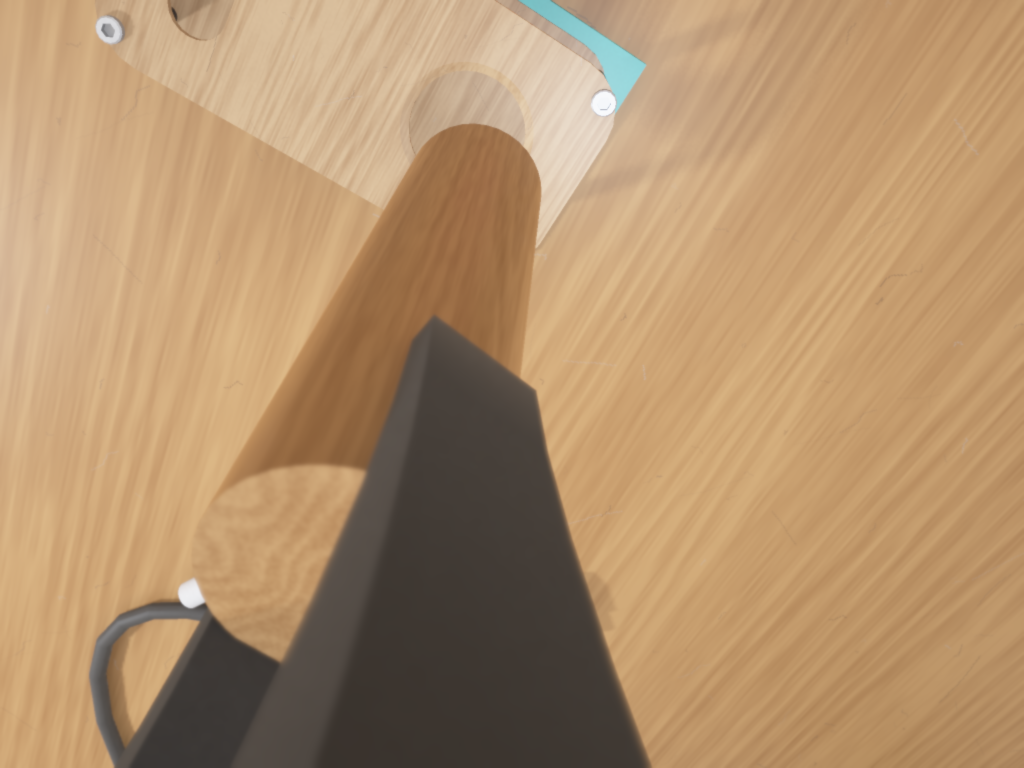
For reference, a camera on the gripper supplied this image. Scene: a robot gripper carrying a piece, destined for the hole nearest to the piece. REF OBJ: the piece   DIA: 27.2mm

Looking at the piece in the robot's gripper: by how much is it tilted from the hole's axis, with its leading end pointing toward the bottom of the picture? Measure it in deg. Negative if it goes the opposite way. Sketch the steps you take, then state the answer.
Leading end at [474, 191]
50 mm back along its center line: [438, 299]
If it were straight, that would be at [449, 289]
The difference has a component of 10.4 px toward the bottom of the picture
At about 6.14 px/mm, that's 10.4 / 6.14 = 1.7 mm
Its rear end leans asin(1.7 / 50) = 2° that way, so its leading end points toward the top of the picture
Answer: -2
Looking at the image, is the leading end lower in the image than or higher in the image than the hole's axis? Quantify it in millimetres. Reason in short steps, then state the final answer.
Leading end at [474, 191], hole at [466, 133]
Gap along the axis ≈ 33.4 mm
Pushed straight in, it lands at [485, 150]
Its miss has a component of 17.4 px toward the bottom of the picture
Scale that way ≈ 4.27 px/mm
Offset = 17.4 / 4.27 = 4.1 mm
Answer: Lower, 4.1 mm
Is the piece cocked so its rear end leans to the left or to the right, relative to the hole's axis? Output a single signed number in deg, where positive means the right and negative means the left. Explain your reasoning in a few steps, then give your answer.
Leading end at [474, 191]
50 mm back along its center line: [438, 299]
If it were straight, that would be at [449, 289]
The difference has a component of 11.5 px to the left
At about 6.64 px/mm, that's 11.5 / 6.64 = 1.7 mm
Its rear end leans asin(1.7 / 50) = 2° that way, so its leading end points to the right
Answer: -2
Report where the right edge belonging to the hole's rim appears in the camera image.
[525, 133]
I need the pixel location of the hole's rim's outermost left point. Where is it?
[408, 132]
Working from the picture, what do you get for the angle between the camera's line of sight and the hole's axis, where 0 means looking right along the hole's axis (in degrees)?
14 deg
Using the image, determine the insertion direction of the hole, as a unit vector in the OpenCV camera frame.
[0.03, -0.50, 0.87]
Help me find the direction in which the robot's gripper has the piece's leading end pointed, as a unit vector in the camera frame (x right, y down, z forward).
[0.07, -0.53, 0.85]
